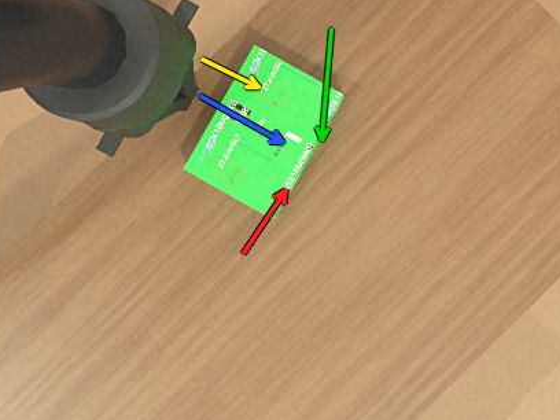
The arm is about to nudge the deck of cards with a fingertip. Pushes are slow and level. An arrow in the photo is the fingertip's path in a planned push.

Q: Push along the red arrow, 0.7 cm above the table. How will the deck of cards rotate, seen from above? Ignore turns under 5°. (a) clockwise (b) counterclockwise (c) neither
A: b
